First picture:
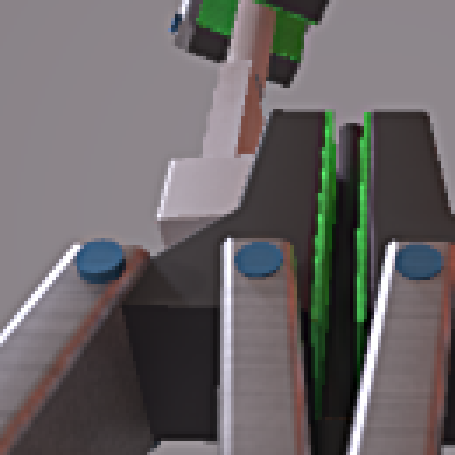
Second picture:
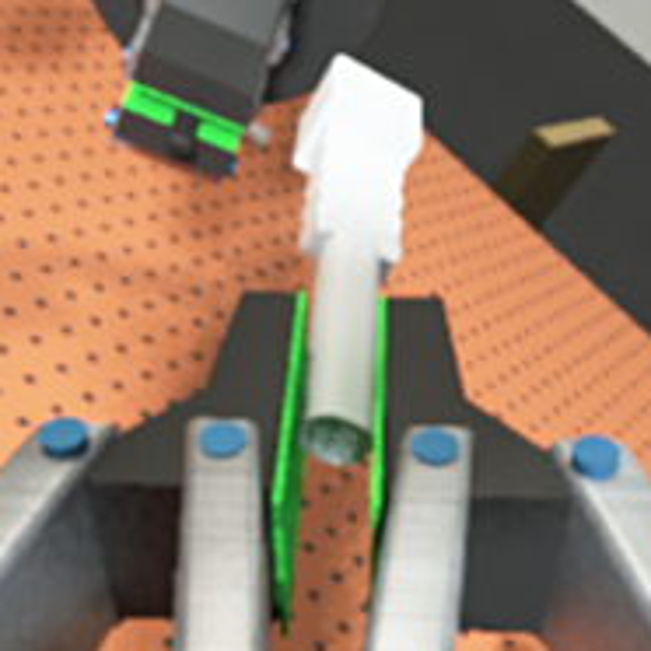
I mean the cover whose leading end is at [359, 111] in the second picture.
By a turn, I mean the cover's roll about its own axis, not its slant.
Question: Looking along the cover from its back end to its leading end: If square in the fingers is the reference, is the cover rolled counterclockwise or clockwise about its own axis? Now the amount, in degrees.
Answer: Clockwise, 28.7°
